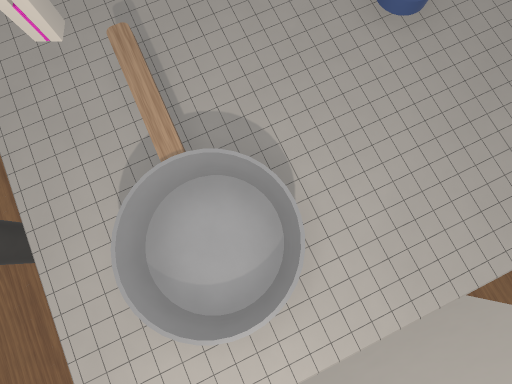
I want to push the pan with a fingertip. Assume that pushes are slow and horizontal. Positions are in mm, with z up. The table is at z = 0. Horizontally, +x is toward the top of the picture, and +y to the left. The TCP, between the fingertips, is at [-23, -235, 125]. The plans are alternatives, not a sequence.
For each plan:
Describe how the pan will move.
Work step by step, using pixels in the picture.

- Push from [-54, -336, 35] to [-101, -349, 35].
Center of mass: [208, 230]
Path: [227, 134] to [240, 186]
Looking along the push, its line passes 38 mm left of the center of mass.
Pushing on the left turns it clockwise.
Answer: It slides, and turns clockwise by about 15° (seen from above).

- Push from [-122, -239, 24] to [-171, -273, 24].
Center of mass: [208, 230]
Path: [115, 212] to [150, 268]
Looking along the push, its line passes 57 mm right of the center of mass.
Pushing on the right turns it counterclockwise.
Answer: It slides, and turns counterclockwise by about 30° (seen from above).

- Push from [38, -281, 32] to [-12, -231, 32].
Center of mass: [208, 230]
Path: [171, 46] to [115, 93]
Looking along the push, its line passes 151 mm right of the center of mass.
Pushing on the right turns it counterclockwise.
Answer: It slides, and turns counterclockwise by about 15° (seen from above).
